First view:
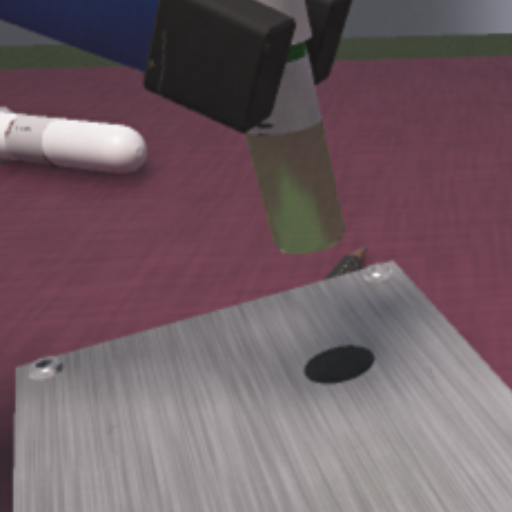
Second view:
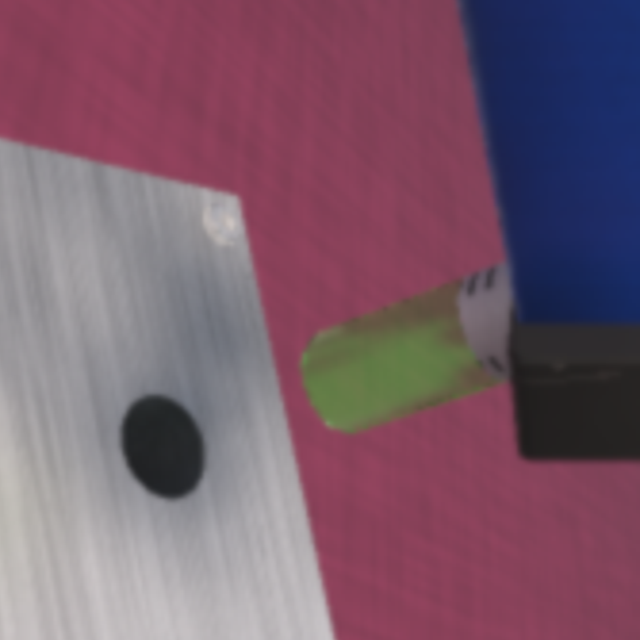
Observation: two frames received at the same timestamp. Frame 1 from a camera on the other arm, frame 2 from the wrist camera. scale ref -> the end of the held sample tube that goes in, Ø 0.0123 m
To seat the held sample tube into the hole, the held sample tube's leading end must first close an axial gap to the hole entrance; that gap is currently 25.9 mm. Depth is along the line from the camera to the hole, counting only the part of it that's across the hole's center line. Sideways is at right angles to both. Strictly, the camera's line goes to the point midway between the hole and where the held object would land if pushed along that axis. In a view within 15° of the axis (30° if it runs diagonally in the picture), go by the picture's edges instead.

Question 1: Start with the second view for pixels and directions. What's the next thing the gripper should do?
It's lined up and straight, so guide it straight in.
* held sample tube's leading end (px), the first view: (310, 240)
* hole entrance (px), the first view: (339, 364)
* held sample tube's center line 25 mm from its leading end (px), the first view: (277, 101)
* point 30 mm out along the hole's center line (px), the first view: (305, 220)
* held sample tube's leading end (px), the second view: (333, 383)
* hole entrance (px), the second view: (164, 446)
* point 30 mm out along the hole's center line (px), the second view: (362, 376)
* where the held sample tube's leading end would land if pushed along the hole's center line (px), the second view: (165, 443)
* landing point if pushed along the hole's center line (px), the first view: (339, 362)
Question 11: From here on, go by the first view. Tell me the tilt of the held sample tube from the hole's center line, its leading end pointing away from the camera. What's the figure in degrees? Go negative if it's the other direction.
0
